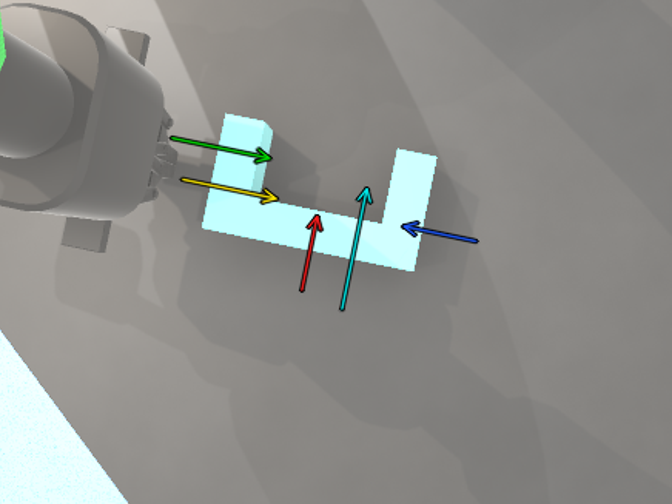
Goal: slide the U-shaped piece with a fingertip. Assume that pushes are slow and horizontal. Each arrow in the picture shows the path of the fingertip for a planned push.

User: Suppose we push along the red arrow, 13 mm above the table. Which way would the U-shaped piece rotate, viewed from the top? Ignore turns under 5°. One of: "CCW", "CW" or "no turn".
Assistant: no turn

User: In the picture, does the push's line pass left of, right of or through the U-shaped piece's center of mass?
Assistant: Through it

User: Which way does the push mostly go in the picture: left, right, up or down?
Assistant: up

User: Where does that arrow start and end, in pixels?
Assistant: From [301, 290] to [317, 216]
